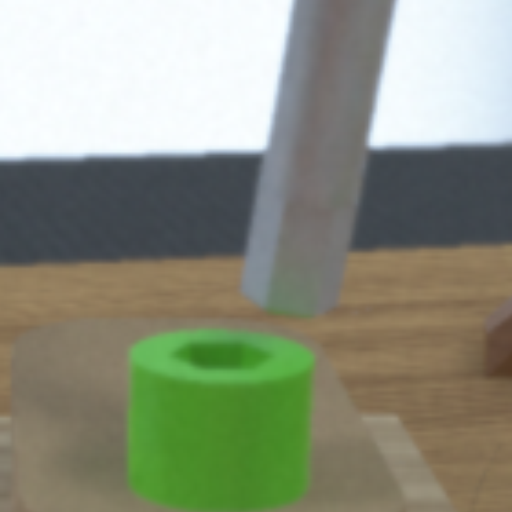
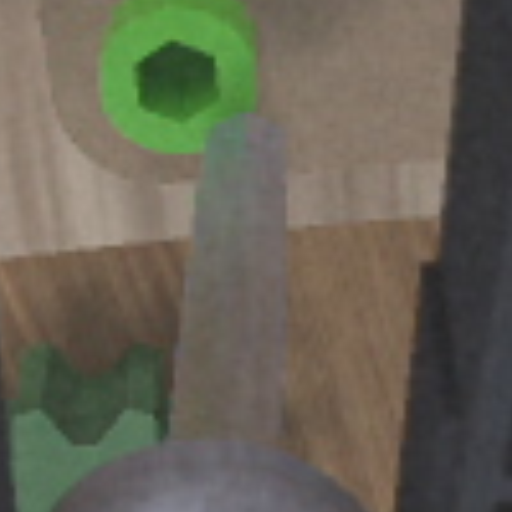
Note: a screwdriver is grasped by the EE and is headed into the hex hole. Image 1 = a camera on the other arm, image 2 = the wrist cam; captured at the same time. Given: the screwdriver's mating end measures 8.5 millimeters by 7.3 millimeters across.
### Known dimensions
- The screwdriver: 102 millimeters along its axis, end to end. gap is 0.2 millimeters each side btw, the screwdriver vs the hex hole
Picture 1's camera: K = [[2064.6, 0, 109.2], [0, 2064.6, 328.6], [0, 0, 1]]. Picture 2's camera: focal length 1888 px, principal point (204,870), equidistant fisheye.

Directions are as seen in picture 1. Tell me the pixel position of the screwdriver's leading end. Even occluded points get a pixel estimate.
(287,304)

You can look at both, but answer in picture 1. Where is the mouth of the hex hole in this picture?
(221,355)

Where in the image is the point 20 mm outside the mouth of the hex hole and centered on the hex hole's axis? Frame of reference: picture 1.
(229,117)

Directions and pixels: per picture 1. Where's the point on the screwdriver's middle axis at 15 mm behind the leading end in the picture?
(319,135)

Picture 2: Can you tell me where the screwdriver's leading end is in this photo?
(245,145)

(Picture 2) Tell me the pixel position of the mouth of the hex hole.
(177,82)

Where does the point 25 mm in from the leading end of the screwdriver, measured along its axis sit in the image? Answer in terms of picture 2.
(234,286)

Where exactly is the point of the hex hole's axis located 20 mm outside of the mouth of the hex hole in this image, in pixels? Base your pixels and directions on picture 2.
(174,158)

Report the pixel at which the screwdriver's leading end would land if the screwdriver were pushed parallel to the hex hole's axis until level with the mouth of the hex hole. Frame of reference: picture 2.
(245,134)

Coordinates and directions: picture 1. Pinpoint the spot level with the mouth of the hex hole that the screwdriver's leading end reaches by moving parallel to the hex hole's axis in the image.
(286,335)

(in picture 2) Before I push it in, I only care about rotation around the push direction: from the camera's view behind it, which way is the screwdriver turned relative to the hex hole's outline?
Clockwise

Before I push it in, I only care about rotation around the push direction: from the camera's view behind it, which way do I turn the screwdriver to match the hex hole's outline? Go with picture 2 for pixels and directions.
Counterclockwise

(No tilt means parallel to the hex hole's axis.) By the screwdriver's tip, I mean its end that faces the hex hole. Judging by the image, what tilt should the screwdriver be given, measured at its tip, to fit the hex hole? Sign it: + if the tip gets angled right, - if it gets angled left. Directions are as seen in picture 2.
-3.2°

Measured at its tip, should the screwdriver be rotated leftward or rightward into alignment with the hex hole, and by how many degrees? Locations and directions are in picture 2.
Leftward, 3.2°

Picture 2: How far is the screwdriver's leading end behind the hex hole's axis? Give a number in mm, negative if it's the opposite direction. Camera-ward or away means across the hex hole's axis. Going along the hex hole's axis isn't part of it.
5.6

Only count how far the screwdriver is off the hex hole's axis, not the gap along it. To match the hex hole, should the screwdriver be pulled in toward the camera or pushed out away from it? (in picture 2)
Pulled in

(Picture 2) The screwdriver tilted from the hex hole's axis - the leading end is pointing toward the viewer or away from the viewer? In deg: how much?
7.7° toward
